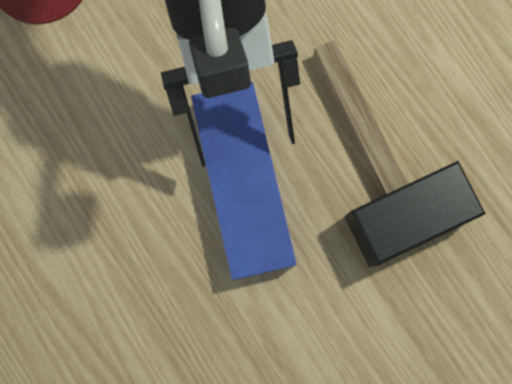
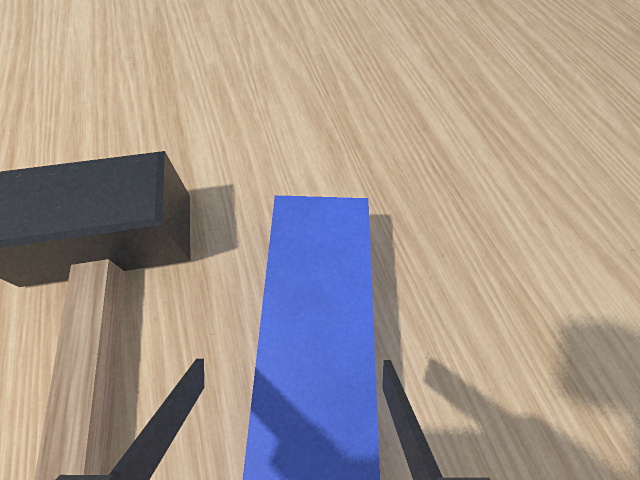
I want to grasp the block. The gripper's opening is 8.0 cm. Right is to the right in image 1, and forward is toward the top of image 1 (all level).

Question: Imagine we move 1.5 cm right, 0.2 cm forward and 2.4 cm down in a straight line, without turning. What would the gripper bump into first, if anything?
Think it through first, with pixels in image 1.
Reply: Path of the gripper's tip: (247, 150) to (263, 153)
Height above the table: 5.1 cm to 2.7 cm
After 1.8 cm, a finger hits the block at (214, 158).
Answer: The block
